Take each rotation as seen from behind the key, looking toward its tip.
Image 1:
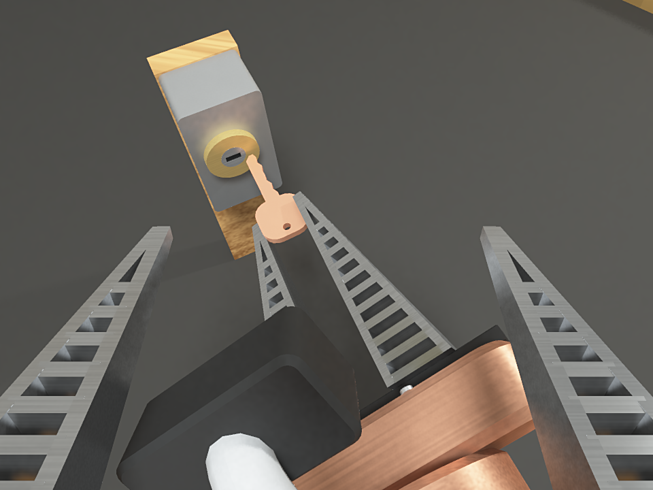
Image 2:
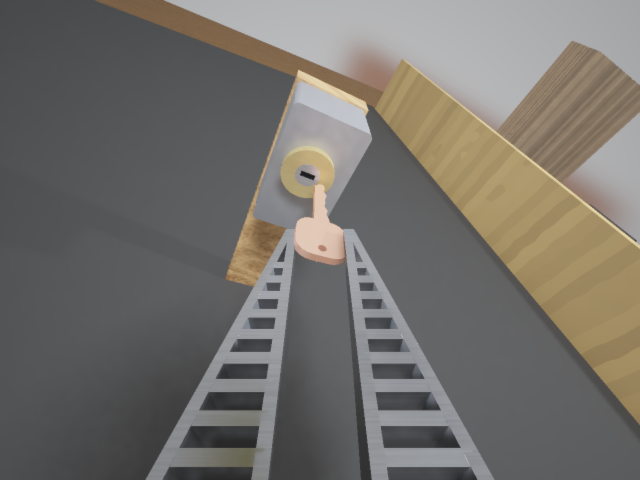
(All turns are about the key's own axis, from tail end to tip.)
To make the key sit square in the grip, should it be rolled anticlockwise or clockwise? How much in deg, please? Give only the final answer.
19° anticlockwise
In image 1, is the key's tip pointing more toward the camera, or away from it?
Away
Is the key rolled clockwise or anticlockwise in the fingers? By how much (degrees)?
19° clockwise
